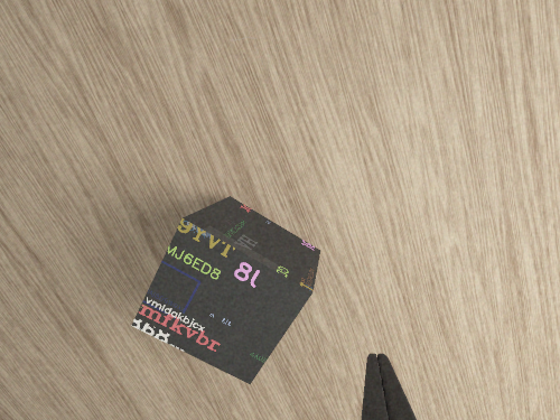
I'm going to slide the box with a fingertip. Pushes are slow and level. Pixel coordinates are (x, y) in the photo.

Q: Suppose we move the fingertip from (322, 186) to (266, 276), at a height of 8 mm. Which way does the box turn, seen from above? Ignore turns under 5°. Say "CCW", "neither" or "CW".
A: CW
